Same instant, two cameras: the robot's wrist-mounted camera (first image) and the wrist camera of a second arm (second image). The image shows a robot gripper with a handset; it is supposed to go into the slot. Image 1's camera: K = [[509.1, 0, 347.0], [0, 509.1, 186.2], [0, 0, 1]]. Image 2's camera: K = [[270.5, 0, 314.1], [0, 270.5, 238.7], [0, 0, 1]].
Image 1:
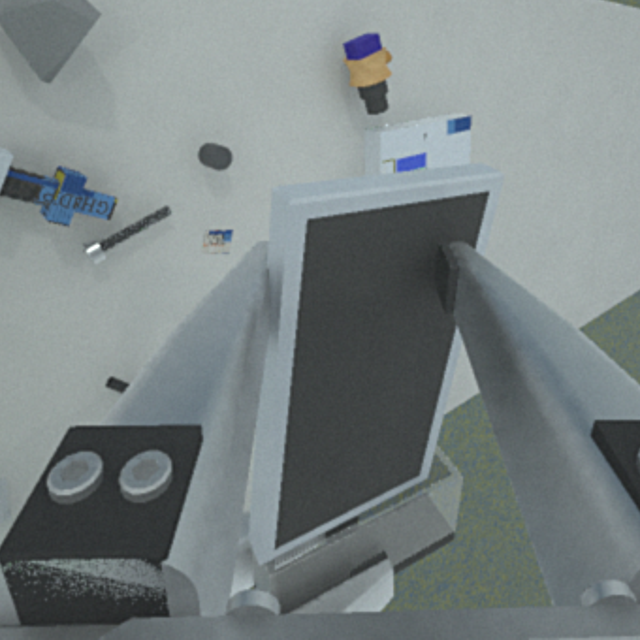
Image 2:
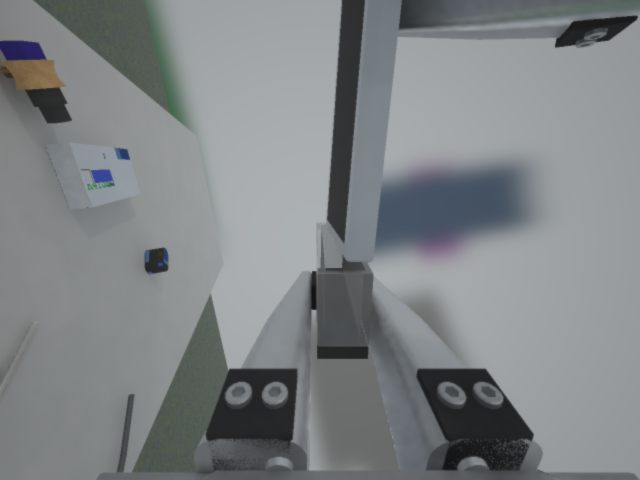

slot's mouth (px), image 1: [362, 498]
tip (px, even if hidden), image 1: [344, 507]
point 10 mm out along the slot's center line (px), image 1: [363, 478]
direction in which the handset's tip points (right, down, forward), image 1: [-0.12, 0.92, 0.38]
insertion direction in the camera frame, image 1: [-0.03, 0.93, 0.37]
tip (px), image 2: [342, 240]
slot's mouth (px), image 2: [336, 240]
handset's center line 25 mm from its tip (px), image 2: [347, 183]
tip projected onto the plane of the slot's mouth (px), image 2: [342, 245]
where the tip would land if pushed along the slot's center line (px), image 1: [344, 512]
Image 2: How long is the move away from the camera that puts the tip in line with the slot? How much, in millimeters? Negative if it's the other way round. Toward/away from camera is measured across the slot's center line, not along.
8
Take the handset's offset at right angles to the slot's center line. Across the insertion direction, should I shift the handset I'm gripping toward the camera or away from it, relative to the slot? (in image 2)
I should shift it away from the camera.
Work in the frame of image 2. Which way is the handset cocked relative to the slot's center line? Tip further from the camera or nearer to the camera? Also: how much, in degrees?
nearer, 4°
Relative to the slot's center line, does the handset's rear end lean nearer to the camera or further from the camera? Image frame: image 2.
further
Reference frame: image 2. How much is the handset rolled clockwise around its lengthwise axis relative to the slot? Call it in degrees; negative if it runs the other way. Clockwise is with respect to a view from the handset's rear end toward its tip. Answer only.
-3
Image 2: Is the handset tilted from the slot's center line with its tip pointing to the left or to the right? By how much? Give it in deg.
left, 3°
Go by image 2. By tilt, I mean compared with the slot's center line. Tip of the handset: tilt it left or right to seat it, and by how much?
Right by 3°
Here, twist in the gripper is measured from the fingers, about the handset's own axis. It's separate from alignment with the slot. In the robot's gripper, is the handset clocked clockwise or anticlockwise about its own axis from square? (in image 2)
anticlockwise
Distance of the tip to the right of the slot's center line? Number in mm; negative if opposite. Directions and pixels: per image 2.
3
